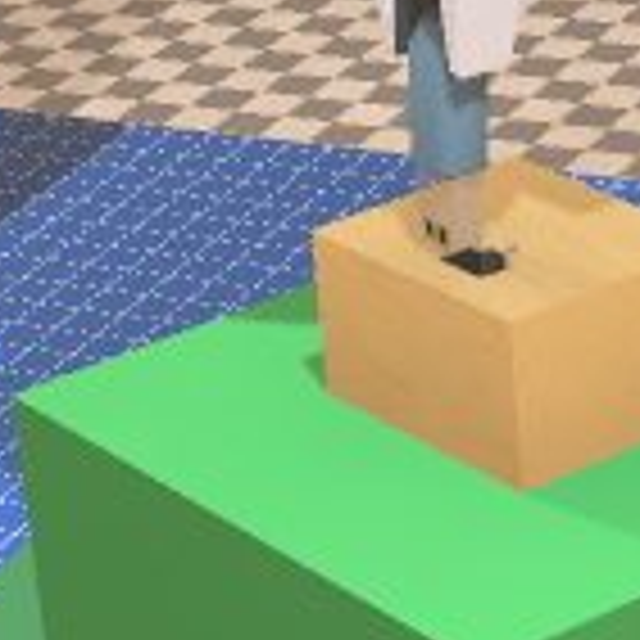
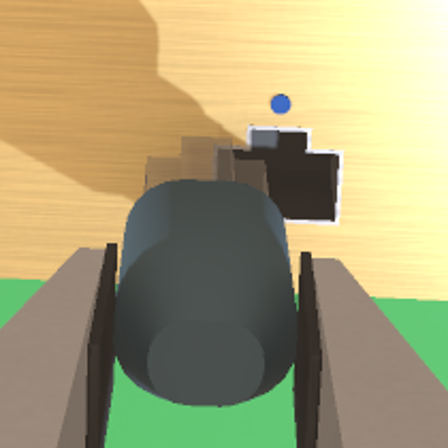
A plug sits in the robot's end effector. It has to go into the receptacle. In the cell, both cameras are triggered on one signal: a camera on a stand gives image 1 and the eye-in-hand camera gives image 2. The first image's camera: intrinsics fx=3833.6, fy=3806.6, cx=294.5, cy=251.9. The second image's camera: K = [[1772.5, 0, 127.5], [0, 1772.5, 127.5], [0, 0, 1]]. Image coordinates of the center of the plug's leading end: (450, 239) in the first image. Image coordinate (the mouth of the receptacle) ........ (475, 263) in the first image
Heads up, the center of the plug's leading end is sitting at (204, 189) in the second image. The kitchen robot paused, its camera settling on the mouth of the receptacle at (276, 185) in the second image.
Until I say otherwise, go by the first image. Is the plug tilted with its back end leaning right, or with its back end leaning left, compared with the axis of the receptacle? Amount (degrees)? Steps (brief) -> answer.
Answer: Tip at (450, 239)
30 mm back along its center line: (447, 85)
If it were straight, that would be at (438, 86)
The difference has a component of 9.6 px right
At about 5.62 px/mm, that's 9.6 / 5.62 = 1.7 mm
Its back end leans asin(1.7 / 30) = 3° that way, so its tip points left
So: right, 3°
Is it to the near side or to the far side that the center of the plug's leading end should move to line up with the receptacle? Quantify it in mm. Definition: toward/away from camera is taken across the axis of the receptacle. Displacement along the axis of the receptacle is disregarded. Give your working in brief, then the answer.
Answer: The first image: tip at (450, 239), receptacle at (475, 263)
The second image: tip at (204, 189), receptacle at (276, 185)
Let g be the gap along the axis, d the offset away from the first image's camera, and s the offset to the right in the first image
s ≈ -4.1 mm
In the first image it looks 4.7 mm out along the axis: 0.91 g + 0.4 d = 4.7
In the second image it looks -7.1 mm across the axis (right is positive): -0.77 d + 0.64 s = -7.1
Solving: g = 2.6 mm, d = 5.8 mm
So: near side, 5.8 mm
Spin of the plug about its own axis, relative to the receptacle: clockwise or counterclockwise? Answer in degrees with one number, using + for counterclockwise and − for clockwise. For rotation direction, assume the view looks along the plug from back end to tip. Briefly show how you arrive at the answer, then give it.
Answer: Across its tip, its midline runs from (431, 245) to (469, 233)
Matched to the receptacle, that would run from (431, 245) to (469, 233)
So it's rolled about 0°
So: 0
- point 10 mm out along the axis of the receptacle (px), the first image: (471, 212)
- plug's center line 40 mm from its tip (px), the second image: (205, 345)
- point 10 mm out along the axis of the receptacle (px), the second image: (276, 221)
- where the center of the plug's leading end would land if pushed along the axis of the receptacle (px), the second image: (205, 180)
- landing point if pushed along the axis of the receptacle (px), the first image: (451, 251)
